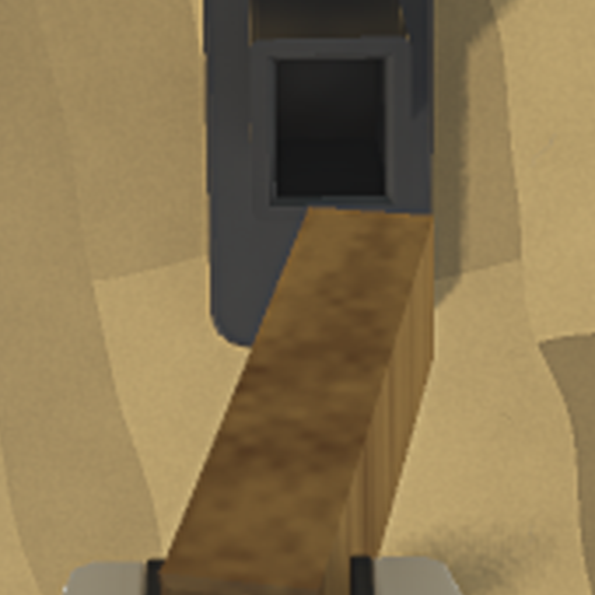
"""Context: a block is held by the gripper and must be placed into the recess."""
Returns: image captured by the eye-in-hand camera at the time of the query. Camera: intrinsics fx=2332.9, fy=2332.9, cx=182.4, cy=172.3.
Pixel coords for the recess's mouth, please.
(331, 130)

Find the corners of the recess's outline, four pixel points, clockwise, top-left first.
(273, 62), (387, 60), (387, 197), (275, 199)

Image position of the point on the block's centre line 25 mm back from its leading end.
(329, 408)

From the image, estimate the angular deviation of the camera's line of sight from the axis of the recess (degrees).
19

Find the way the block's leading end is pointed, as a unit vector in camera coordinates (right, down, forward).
[0.24, -0.45, 0.86]

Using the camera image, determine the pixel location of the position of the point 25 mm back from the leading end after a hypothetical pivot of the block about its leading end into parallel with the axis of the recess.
(388, 379)

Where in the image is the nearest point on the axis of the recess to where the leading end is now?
(347, 260)

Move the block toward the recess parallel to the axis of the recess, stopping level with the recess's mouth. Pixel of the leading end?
(353, 147)

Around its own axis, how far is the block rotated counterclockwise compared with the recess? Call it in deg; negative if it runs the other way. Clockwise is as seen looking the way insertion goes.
0

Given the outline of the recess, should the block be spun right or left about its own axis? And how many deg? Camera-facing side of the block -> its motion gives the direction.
0°

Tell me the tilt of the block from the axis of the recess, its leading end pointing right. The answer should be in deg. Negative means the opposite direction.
14

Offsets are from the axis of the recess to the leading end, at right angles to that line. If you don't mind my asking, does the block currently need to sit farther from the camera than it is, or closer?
closer

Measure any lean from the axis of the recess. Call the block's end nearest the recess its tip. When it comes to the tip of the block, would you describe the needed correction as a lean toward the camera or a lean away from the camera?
Away

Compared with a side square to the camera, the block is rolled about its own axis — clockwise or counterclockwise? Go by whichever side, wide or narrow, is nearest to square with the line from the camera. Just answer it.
counterclockwise
